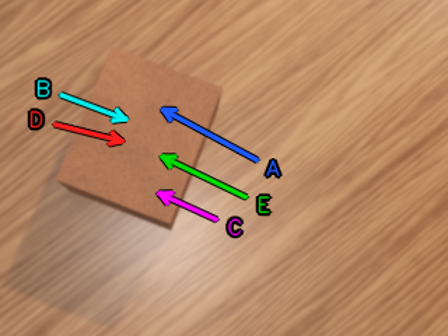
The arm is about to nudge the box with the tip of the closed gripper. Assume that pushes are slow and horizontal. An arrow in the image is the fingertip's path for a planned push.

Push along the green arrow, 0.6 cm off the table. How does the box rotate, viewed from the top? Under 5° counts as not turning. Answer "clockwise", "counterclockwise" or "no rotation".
no rotation

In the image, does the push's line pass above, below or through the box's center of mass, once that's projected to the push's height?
Through it

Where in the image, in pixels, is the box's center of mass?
[142, 141]

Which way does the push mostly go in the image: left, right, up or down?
left

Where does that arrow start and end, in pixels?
From [245, 197] to [162, 156]
